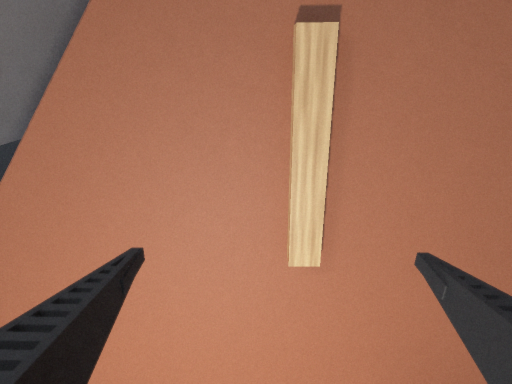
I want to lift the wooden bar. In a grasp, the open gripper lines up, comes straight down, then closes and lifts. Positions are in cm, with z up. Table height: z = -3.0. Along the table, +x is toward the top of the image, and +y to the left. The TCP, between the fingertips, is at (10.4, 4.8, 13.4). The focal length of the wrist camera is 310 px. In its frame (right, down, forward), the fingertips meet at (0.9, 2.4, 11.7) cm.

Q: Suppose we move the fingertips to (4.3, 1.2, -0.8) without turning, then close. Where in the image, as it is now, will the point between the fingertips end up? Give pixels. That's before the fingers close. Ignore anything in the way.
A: (307, 223)

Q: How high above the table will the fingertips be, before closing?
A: 2.2 cm

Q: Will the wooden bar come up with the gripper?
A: No

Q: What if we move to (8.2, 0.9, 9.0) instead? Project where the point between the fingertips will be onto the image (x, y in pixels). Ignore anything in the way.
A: (346, 243)

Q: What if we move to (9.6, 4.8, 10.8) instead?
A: (275, 239)

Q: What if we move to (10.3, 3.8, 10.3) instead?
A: (295, 221)

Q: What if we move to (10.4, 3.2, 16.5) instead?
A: (342, 318)

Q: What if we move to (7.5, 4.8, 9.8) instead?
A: (273, 263)

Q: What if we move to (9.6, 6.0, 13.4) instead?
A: (248, 273)

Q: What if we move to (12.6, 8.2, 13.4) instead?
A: (185, 201)

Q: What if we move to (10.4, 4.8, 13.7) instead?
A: (280, 259)
